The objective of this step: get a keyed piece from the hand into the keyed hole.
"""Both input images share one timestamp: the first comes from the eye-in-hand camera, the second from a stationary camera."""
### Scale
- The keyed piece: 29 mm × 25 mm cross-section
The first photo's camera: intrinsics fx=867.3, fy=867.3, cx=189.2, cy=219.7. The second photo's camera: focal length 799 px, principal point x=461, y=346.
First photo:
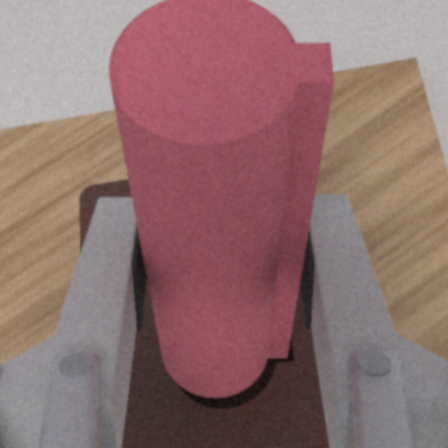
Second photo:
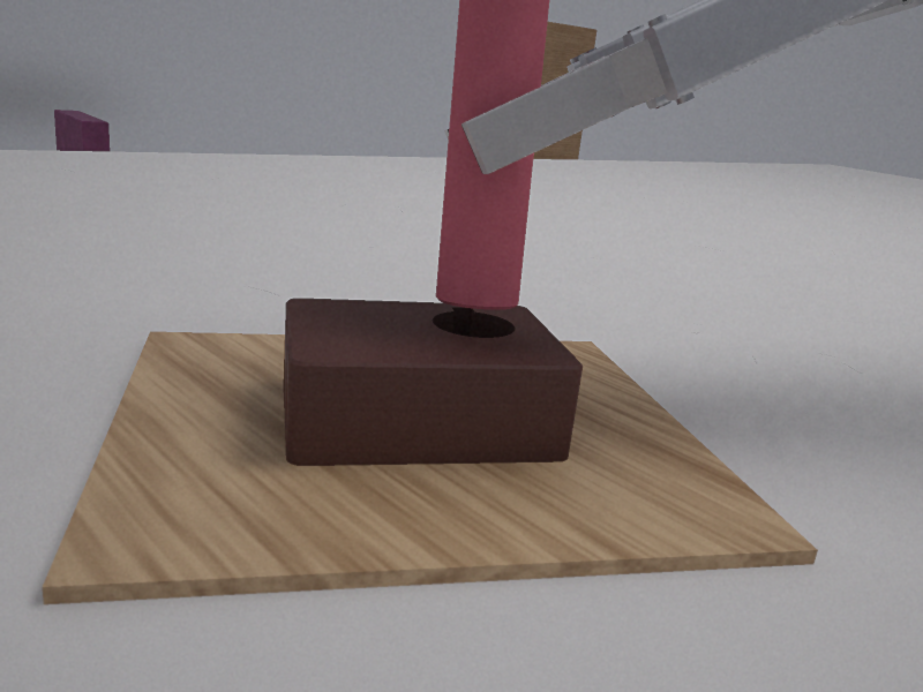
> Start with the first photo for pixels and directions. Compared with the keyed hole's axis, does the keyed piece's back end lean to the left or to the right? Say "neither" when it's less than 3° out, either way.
Right
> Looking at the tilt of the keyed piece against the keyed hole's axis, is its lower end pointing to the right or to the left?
Left
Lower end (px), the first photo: x=215, y=346
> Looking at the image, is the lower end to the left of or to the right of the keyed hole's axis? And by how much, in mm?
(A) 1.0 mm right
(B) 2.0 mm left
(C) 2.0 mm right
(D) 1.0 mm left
D
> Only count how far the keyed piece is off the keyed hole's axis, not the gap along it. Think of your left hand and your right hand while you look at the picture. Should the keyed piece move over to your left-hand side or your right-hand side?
It should move over to the right-hand side.
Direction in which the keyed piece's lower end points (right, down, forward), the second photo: [-0.09, 0.98, 0.20]
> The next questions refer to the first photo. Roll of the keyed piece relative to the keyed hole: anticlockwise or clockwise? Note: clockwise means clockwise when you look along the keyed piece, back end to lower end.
Clockwise
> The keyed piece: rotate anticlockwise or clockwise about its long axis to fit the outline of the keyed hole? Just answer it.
Anticlockwise
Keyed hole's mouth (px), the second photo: x=473, y=323
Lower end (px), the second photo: x=476, y=302
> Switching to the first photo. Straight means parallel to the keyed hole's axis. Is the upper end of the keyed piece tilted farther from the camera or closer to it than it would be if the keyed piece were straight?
closer
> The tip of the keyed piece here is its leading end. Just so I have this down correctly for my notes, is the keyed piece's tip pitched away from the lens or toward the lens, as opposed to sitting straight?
Away
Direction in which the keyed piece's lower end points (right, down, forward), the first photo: [0.04, 0.49, 0.87]
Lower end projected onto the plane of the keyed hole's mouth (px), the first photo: x=219, y=357
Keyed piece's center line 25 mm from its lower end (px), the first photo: x=213, y=303
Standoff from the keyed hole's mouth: 7.0 mm
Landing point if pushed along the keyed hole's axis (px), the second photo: x=474, y=325
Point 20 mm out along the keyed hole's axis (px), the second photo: x=480, y=259
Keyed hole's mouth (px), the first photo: x=223, y=356
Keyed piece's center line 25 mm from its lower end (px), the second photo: x=484, y=218
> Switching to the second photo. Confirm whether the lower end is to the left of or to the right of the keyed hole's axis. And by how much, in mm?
Right, 0.2 mm
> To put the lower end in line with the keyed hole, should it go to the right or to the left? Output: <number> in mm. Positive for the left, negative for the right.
0.2
